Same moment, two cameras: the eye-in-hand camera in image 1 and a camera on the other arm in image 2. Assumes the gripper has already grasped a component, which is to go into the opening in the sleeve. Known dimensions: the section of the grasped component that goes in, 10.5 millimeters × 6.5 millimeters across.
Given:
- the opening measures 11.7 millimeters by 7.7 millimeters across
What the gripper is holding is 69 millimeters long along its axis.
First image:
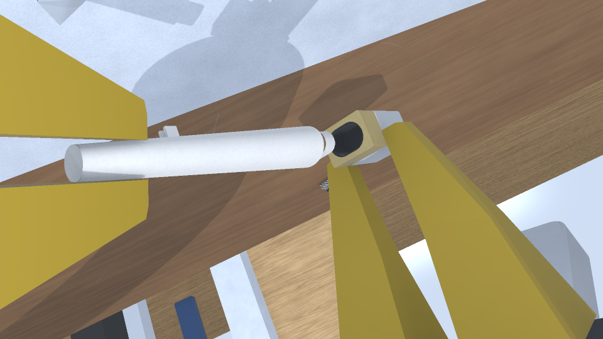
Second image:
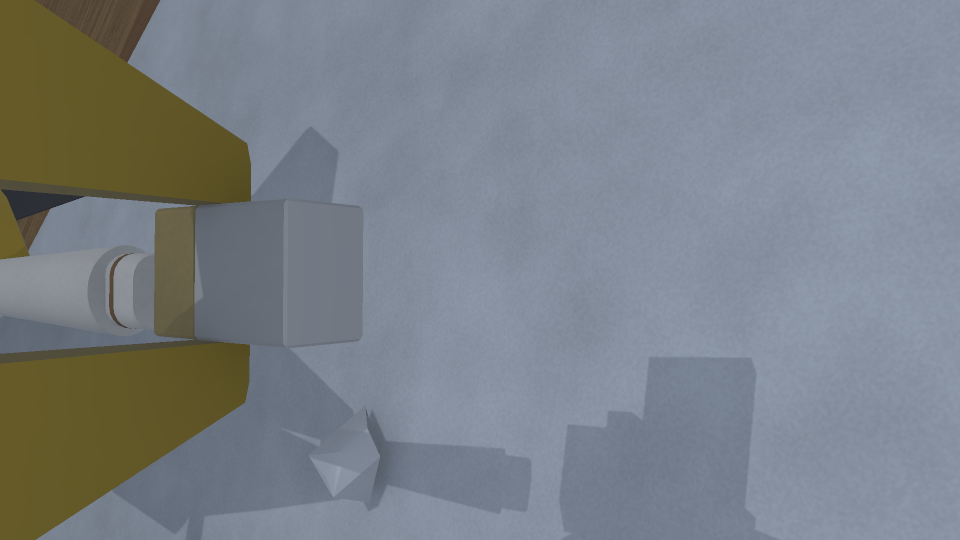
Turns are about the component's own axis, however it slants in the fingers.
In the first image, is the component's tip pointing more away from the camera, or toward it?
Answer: away
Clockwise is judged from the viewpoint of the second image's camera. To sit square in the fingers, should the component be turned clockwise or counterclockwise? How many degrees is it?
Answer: counterclockwise, 24°
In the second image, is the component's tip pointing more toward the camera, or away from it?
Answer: toward
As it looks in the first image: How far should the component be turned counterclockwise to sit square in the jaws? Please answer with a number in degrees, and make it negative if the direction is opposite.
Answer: -24
